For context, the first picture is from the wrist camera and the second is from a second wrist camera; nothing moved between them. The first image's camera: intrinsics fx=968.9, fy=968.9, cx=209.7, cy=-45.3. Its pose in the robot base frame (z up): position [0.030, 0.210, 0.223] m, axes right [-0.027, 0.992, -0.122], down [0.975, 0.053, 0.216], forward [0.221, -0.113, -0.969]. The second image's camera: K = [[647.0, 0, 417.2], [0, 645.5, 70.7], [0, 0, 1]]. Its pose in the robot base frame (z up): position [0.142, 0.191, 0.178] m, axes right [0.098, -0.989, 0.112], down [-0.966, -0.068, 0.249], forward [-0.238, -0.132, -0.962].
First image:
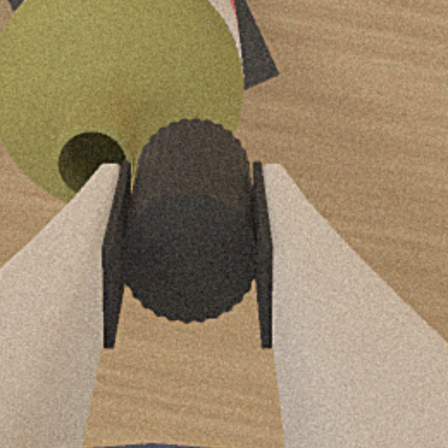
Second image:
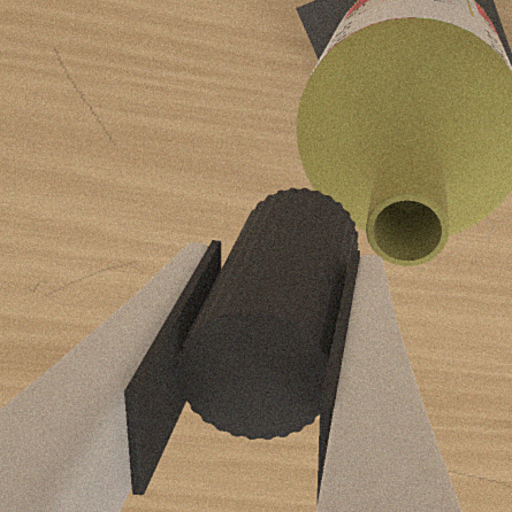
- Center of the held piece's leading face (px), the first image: [193, 172]
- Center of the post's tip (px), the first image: [92, 164]
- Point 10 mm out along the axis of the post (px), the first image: [83, 190]
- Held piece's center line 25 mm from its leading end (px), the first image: [189, 249]
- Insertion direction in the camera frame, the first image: [0.00, -0.16, 0.99]
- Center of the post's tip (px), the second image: [407, 231]
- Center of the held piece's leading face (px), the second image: [301, 239]
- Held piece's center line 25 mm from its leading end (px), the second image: [260, 361]
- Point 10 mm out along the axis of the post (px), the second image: [405, 269]
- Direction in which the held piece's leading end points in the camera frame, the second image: [0.01, -0.30, 0.96]
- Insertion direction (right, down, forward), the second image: [0.01, -0.30, 0.96]
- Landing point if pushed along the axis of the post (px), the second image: [306, 225]
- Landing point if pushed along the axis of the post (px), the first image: [194, 162]
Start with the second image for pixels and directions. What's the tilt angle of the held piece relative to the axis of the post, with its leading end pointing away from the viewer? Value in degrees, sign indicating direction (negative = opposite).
0
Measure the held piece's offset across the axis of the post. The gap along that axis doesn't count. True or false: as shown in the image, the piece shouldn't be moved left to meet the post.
True
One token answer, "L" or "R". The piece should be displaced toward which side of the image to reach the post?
R
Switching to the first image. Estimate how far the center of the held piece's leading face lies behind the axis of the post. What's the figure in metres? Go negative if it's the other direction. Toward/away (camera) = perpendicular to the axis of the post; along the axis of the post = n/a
-0.0032
